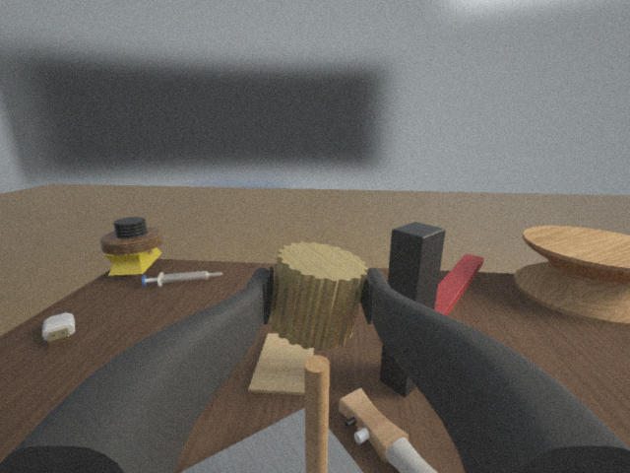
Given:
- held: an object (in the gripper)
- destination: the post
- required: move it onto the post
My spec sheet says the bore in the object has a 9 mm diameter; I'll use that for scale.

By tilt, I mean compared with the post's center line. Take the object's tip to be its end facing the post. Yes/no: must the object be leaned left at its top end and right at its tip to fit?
yes
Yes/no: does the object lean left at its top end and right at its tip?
no
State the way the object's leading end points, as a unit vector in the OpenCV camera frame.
[-0.17, 0.93, 0.32]
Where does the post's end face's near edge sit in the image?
[317, 372]
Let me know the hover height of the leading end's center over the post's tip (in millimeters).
16.5
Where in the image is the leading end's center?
[310, 322]
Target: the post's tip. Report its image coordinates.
[316, 363]
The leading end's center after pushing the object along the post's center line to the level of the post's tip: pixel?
[310, 363]
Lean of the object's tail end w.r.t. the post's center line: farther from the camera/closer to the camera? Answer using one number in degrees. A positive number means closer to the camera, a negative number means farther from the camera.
0.2
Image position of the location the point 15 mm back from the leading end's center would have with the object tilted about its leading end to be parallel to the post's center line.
[310, 281]
